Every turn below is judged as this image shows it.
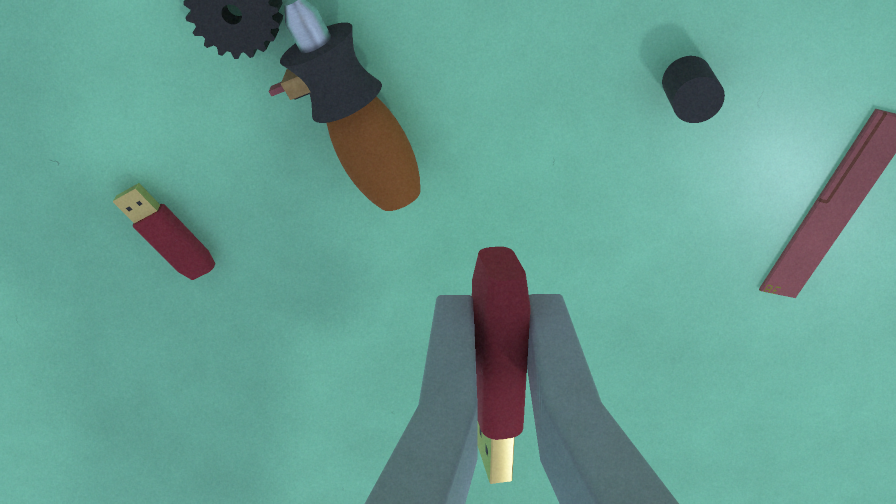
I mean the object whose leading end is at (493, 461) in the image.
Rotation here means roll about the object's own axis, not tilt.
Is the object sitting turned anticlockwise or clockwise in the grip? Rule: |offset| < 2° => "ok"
Anticlockwise

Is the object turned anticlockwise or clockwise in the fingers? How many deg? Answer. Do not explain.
11° anticlockwise
